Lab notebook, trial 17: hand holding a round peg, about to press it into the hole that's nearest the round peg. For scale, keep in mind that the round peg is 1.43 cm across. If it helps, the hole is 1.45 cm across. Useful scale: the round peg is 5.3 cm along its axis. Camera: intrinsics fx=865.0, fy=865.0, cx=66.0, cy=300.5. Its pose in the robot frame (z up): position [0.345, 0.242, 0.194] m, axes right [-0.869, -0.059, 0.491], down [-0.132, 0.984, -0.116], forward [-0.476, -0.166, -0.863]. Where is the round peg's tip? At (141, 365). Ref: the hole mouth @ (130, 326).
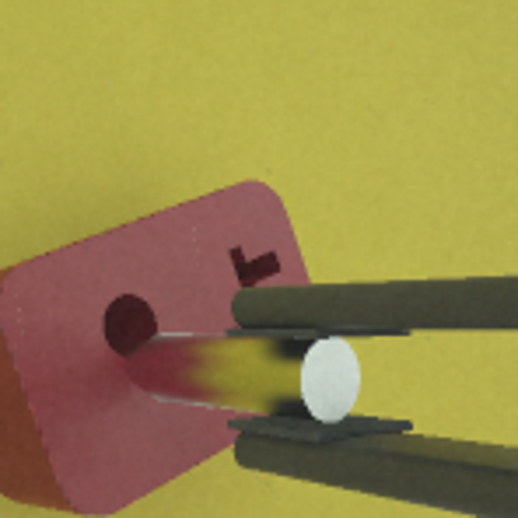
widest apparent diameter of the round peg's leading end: 41 px
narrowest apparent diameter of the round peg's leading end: 32 px
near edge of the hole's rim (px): (103, 329)
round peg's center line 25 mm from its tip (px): (218, 370)
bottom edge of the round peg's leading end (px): (142, 385)
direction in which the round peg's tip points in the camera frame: [-0.53, 0.02, 0.85]
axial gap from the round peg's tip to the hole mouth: 3.2 mm
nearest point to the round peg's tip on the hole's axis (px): (138, 325)
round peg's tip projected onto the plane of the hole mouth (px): (133, 365)
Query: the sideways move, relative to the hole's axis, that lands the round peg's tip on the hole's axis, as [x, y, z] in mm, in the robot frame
[1.2, -8.7, 0.0]
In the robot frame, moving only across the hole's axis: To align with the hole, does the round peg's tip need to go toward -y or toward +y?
-y
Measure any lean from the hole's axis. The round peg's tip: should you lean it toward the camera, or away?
away
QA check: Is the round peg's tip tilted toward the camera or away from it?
The tip is tilted 2° toward the camera.
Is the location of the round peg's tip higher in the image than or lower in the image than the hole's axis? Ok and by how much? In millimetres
lower, 8.7 mm
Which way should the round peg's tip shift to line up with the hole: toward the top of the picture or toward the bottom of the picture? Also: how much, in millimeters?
up, 8.7 mm
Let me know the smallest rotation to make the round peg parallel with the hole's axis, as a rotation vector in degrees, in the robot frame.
[5, 3, 0]
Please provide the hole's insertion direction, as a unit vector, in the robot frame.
[0.00, 0.00, -1.00]
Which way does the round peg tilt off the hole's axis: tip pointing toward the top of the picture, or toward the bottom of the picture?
up
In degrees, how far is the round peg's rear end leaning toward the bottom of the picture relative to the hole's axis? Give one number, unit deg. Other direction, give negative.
+6
